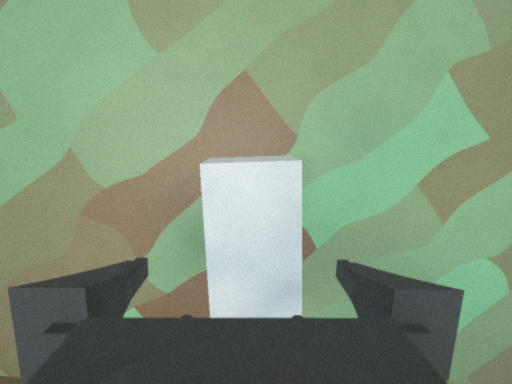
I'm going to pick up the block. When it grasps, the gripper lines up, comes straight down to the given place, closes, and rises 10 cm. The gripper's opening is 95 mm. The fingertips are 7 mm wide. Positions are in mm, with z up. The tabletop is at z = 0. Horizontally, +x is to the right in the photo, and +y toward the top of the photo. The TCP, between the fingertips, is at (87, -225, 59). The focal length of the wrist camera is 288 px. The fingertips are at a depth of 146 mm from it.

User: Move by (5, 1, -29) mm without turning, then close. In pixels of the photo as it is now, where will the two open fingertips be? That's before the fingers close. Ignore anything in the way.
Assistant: (172, 242) and (329, 244)

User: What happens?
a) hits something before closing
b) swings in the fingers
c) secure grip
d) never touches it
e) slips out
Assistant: c

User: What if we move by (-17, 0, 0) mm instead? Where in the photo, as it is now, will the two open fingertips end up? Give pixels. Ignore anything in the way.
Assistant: (114, 266) and (303, 268)

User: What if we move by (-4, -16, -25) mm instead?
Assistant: (157, 272) and (314, 273)

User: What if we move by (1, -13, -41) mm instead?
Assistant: (172, 256) and (317, 258)

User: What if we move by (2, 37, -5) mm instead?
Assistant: (151, 192) and (341, 195)

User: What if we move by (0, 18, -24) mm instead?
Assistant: (160, 219) and (324, 221)

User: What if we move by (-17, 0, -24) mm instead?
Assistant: (132, 248) and (295, 250)
